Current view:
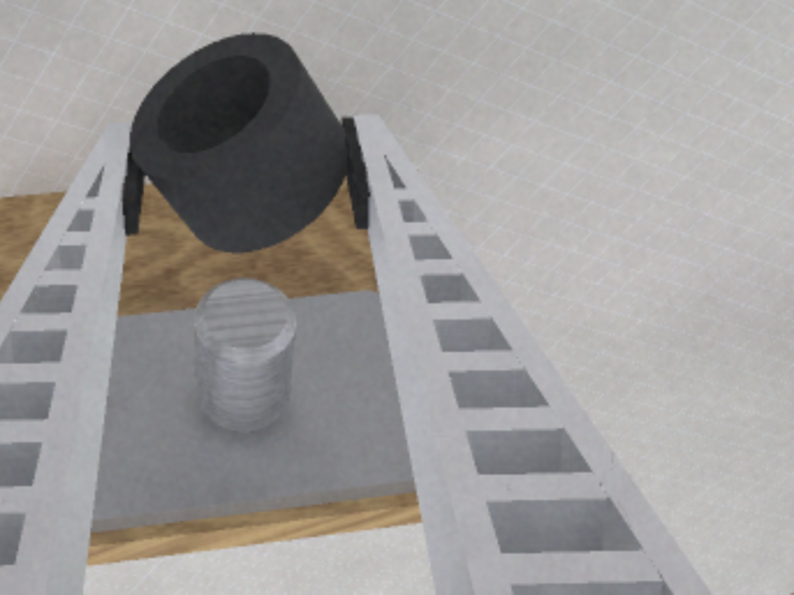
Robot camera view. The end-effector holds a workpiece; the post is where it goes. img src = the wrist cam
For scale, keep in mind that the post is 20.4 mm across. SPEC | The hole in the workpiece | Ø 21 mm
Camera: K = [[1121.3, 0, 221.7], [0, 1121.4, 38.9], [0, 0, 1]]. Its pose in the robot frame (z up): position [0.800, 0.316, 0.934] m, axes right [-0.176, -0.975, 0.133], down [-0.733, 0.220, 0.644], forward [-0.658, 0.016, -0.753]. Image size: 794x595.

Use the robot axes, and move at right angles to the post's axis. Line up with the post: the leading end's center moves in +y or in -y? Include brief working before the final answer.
Move right ≈ -2.9 mm, along [-0.18, -0.96, 0.19]
Move away from the camera ≈ 2.6 mm, along [-0.04, -0.19, -0.98]
y: -2.9 × -0.96 + 2.6 × -0.19 = 2.3 mm
So: +y
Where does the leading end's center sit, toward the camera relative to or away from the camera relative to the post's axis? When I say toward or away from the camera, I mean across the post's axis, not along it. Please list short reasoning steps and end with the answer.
Leading end at (266, 178), post at (245, 313)
Gap along the axis ≈ 42.7 mm
Pushed straight on, it lands at (259, 325)
Its miss has a component of 11.2 px toward the camera
Scale that way ≈ 4.23 px/mm
Offset = 11.2 / 4.23 = 2.6 mm
So: toward
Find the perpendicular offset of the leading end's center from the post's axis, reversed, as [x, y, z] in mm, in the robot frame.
[0.4, 2.3, -3.1]
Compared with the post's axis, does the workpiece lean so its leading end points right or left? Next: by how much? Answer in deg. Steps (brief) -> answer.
Leading end at (266, 178)
10 mm back along its center line: (240, 141)
If it were straight, that would be at (269, 137)
The difference has a component of 28.7 px left
At about 5.99 px/mm, that's 28.7 / 5.99 = 4.8 mm
Its rear end leans asin(4.8 / 10) = 29° that way, so its leading end points right
So: right, 29°
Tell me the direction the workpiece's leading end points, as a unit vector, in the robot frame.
[-0.95, -0.30, 0.09]
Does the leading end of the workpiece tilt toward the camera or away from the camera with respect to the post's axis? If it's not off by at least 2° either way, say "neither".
neither
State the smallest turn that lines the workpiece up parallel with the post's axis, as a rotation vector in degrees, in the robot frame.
[-1, -5, -28]
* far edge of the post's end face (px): (247, 280)
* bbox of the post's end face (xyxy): [204, 280, 286, 348]
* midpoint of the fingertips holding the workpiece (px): (243, 136)
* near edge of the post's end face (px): (243, 348)
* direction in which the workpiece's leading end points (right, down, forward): [0.47, 0.69, 0.55]
